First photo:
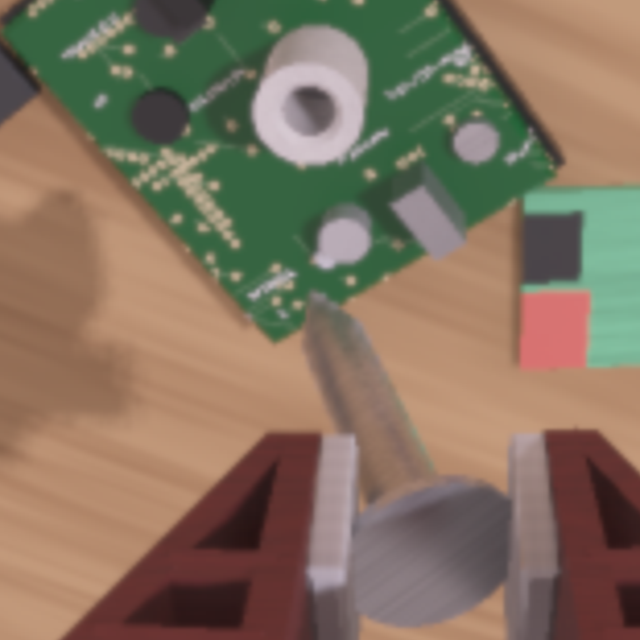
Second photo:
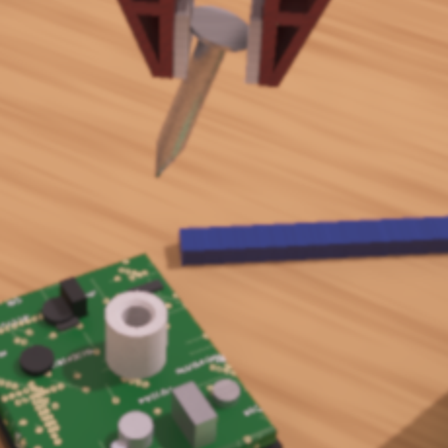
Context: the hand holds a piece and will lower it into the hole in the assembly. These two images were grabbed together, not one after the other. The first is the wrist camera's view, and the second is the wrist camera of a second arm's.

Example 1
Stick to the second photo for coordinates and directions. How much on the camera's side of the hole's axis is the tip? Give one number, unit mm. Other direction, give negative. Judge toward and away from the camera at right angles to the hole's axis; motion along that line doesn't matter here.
1.4
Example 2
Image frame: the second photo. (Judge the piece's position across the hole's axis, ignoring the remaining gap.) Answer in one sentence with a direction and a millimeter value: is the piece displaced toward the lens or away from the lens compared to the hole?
It is displaced 1.4 mm toward the lens.
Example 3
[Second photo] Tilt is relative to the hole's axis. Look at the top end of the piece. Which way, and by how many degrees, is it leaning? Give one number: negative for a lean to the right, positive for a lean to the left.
-17°
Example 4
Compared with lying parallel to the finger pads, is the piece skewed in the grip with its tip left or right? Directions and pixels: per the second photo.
left
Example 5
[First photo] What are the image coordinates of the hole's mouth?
(308,114)
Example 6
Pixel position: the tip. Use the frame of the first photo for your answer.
(312,294)
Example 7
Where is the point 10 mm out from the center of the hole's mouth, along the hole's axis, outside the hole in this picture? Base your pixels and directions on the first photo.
(300,149)
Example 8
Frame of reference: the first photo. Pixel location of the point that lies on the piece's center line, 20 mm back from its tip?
(367,415)
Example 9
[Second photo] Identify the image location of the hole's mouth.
(136,313)
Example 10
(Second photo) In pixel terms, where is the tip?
(156,176)
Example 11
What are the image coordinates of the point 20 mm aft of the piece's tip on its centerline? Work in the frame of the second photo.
(189,99)
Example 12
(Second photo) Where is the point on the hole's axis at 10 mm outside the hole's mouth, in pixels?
(136,280)
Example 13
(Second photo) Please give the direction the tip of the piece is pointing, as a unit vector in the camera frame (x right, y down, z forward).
[-0.31, 0.76, 0.57]
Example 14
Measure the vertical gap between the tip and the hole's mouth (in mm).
39.9
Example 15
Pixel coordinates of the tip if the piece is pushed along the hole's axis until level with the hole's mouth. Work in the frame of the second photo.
(153,318)
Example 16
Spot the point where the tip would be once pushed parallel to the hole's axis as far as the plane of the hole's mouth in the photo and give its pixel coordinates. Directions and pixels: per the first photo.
(340,121)
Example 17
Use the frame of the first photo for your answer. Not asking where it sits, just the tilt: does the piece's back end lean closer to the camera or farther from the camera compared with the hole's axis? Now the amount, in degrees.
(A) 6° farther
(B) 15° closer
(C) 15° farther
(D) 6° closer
D
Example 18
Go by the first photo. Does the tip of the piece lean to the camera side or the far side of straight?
It leans to the far side, by 6°.
